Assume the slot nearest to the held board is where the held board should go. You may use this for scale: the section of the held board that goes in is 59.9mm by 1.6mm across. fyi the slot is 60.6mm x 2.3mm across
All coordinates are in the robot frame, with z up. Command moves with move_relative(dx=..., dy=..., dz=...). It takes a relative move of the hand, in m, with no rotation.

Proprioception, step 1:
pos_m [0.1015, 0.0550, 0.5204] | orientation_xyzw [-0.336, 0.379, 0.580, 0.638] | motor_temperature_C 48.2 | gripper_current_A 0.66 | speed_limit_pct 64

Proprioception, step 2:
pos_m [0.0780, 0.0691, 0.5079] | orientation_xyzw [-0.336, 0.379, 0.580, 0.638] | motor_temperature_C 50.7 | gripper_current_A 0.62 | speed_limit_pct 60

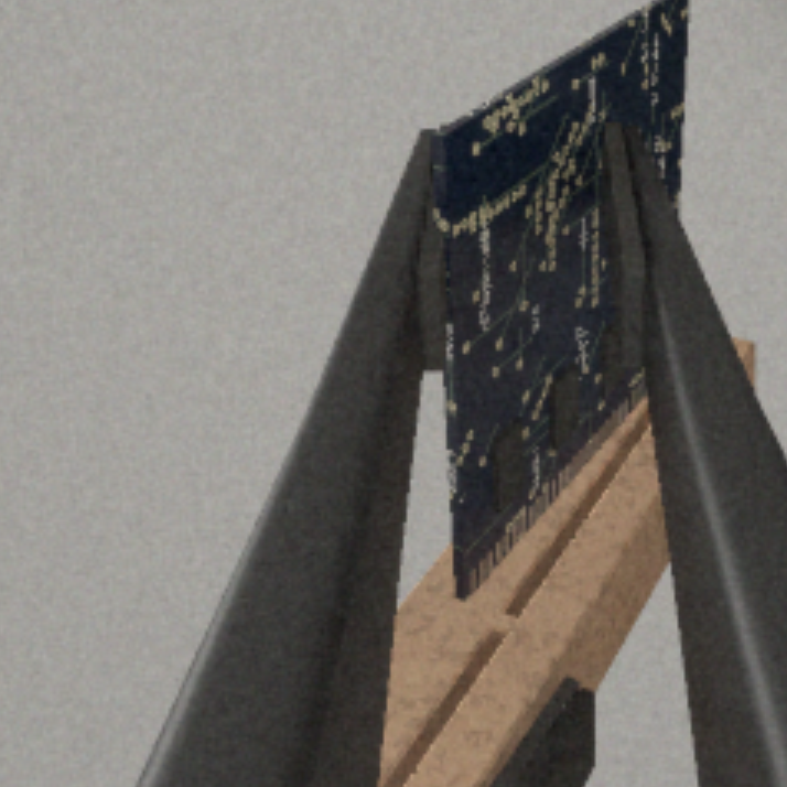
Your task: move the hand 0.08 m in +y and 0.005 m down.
move_relative(dx=0.0000, dy=0.0800, dz=-0.0050)
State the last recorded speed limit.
60%
